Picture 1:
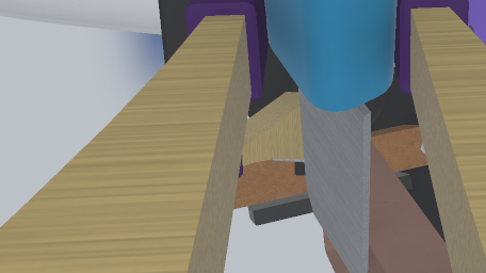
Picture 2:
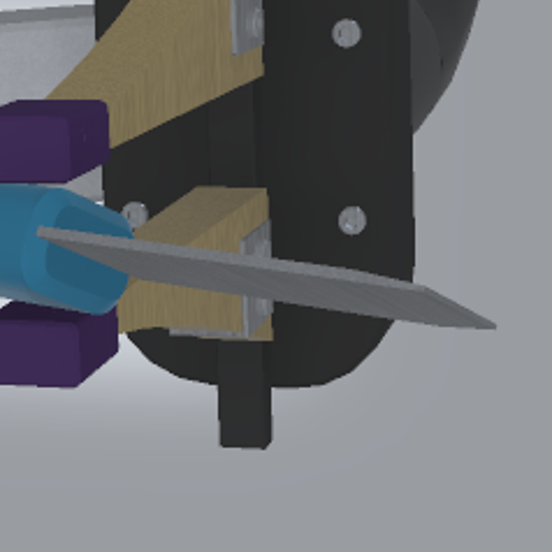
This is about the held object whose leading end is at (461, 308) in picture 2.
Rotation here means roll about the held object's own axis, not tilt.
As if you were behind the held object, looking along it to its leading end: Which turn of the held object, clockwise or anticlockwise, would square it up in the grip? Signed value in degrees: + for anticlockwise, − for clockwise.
-28
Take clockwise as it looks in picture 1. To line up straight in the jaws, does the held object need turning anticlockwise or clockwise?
clockwise
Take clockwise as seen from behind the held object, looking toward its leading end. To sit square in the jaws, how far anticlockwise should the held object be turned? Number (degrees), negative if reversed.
-28
